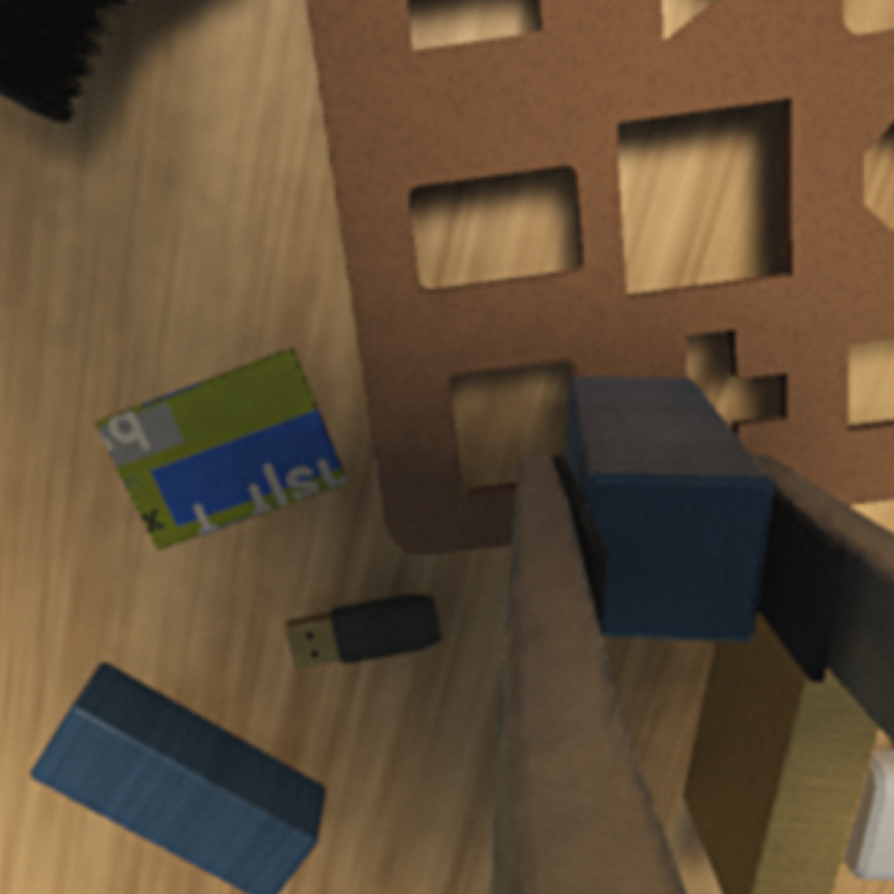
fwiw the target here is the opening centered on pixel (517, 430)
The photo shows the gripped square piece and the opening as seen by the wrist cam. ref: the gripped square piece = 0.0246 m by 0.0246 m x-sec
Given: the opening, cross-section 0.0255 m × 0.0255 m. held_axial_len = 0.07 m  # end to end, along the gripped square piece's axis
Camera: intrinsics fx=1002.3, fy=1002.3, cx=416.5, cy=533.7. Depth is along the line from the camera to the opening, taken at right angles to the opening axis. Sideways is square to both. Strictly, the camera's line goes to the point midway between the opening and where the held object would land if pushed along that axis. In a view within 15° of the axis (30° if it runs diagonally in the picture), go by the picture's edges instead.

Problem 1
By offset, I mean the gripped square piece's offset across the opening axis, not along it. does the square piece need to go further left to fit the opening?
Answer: yes
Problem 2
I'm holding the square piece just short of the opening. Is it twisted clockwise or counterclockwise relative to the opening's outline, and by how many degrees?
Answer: Clockwise, 8 degrees.
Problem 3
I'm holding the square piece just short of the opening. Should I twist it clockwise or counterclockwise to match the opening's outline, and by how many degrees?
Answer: Counterclockwise, 8 degrees.
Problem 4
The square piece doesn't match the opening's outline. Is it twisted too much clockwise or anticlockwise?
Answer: clockwise
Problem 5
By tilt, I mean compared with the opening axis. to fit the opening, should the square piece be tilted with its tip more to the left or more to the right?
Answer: left
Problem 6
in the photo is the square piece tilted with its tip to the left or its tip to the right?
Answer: right
